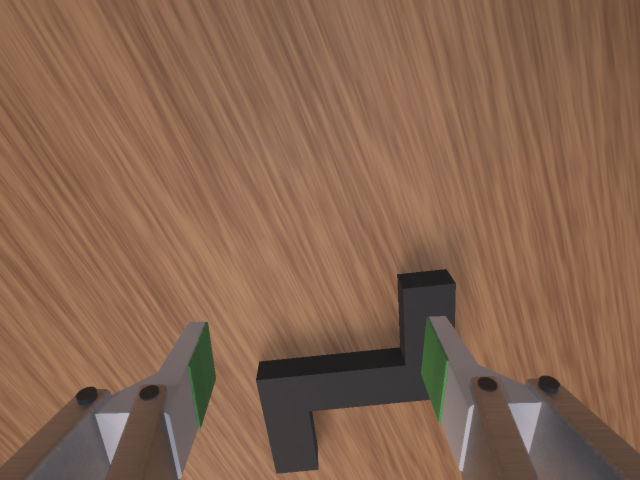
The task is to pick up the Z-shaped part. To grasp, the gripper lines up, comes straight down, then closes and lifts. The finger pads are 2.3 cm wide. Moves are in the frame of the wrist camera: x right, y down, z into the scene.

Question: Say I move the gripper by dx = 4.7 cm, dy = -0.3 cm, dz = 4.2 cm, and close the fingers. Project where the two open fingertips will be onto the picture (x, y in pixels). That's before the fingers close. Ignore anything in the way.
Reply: [346, 317] and [506, 313]

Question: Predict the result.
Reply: It's held firmly, and lifts cleanly.
